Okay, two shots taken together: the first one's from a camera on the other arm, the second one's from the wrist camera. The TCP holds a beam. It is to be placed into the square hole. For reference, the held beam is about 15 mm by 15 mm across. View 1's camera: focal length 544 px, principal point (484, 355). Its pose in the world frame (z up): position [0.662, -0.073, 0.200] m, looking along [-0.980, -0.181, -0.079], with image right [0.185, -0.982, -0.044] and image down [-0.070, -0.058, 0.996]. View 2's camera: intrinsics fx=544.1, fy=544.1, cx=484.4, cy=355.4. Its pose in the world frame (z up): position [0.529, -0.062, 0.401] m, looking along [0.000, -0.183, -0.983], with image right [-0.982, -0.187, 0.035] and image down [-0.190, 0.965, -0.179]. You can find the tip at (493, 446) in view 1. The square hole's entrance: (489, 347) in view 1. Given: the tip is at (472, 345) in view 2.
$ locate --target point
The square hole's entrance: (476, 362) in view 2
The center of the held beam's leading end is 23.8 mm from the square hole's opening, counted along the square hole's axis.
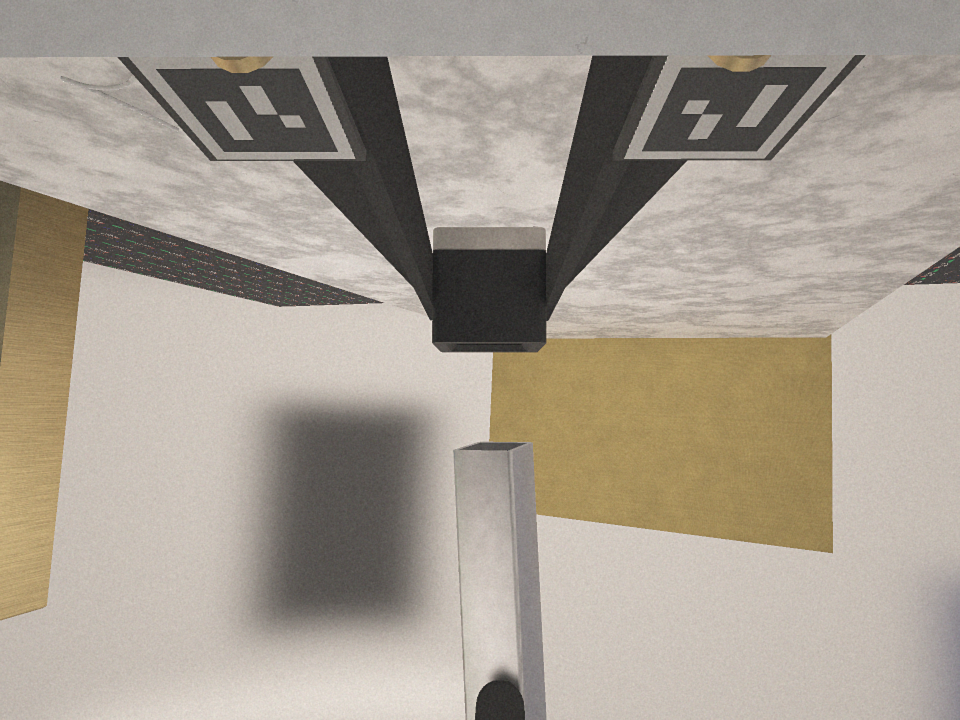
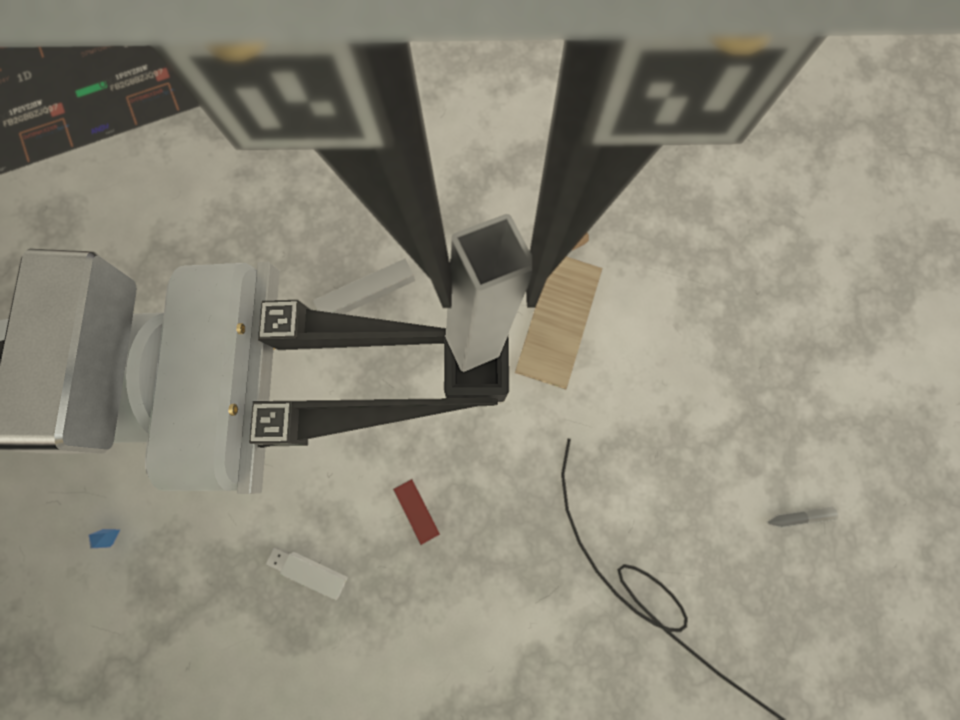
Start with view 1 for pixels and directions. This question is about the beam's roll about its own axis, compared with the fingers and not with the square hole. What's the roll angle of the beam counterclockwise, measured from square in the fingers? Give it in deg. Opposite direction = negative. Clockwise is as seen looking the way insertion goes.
+25
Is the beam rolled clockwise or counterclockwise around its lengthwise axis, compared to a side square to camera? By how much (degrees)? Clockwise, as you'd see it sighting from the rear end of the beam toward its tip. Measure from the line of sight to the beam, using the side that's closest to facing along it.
counterclockwise, 24°
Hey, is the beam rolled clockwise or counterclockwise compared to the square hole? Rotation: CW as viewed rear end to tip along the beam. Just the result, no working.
counterclockwise
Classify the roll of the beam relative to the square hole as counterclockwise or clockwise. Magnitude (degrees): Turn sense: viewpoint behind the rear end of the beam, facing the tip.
counterclockwise, 25°
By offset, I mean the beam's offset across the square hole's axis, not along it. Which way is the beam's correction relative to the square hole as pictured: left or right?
Left
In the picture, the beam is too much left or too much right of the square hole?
Too much right
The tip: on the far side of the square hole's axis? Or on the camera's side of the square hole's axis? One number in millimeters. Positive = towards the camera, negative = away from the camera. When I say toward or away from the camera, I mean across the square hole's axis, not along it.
+1.8
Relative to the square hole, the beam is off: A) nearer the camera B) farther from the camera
A
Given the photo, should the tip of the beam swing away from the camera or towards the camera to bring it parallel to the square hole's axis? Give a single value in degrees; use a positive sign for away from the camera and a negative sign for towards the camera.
+3
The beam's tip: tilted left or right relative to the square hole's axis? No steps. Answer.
left
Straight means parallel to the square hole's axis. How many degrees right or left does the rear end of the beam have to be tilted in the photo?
3° left.
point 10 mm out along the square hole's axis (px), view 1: (489, 388)
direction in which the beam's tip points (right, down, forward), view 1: [-0.05, -1.00, 0.03]
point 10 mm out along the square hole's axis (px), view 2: (477, 357)
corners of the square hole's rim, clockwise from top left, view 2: (455, 341), (497, 341), (498, 383), (455, 383)
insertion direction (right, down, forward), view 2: [-0.03, 0.22, 0.97]
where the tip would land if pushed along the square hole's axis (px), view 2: (472, 359)
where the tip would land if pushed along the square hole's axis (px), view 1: (493, 347)
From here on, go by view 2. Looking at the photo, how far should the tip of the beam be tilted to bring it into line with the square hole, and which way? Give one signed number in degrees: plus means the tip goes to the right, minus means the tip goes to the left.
3°
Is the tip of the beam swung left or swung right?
It's swung left.
